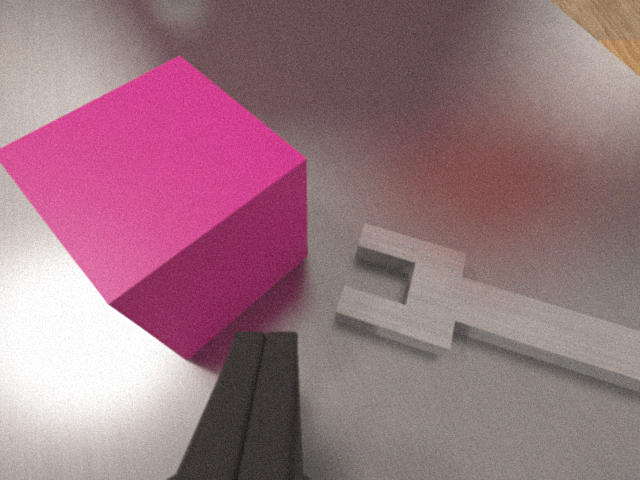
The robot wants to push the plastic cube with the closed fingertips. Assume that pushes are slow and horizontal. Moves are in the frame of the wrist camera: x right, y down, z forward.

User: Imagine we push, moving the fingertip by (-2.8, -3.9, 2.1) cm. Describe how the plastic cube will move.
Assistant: It slides along with almost no turn.

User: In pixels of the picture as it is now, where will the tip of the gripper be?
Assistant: (180, 202)

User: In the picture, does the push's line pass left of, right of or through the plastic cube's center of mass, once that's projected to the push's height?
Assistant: Through it

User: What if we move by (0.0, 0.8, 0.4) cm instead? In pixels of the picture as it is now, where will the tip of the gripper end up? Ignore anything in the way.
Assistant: (269, 387)

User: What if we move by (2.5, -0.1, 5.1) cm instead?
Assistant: (353, 313)
